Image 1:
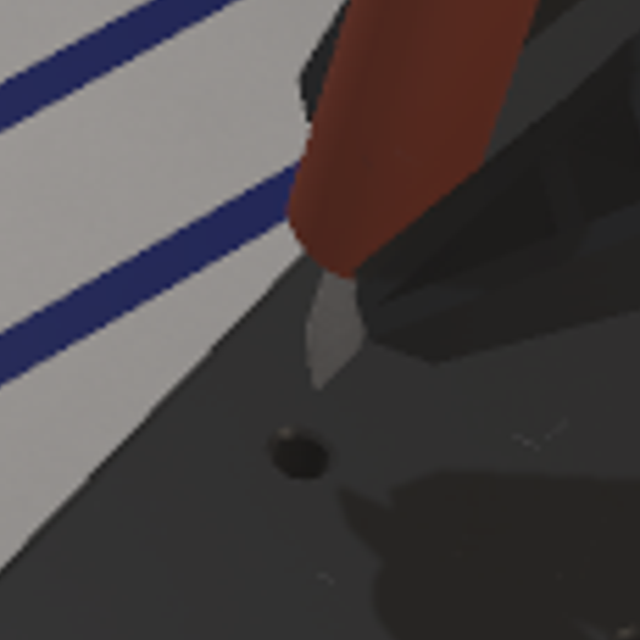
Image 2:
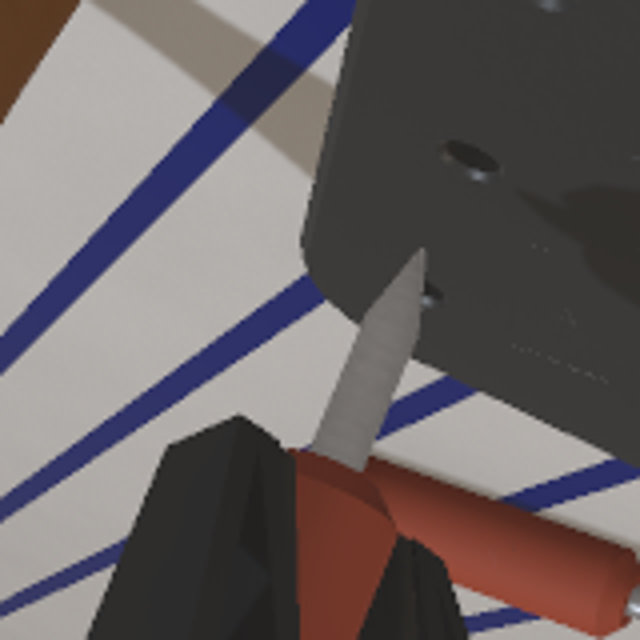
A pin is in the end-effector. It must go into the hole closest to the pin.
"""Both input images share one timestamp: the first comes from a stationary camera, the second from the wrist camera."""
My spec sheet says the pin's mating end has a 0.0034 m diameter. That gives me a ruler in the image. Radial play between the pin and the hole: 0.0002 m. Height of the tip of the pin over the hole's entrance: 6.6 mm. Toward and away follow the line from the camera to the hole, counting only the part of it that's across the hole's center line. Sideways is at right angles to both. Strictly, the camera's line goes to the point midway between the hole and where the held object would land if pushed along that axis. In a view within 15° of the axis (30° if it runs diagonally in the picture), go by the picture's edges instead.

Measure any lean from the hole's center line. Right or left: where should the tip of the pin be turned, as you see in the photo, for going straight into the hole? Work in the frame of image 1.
right
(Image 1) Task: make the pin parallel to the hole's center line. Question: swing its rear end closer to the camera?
no
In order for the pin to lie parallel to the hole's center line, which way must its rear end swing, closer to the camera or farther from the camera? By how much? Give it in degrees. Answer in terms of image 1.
3° farther
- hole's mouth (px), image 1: (301, 453)
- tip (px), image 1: (316, 385)
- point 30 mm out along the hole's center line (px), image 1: (377, 136)
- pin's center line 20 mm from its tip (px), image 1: (381, 189)
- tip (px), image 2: (423, 250)
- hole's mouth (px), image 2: (469, 161)
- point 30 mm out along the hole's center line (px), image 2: (253, 591)
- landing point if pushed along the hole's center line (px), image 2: (468, 160)
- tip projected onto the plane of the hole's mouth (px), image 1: (300, 452)
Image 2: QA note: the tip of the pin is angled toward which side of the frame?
Left
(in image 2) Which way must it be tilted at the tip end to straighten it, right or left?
right
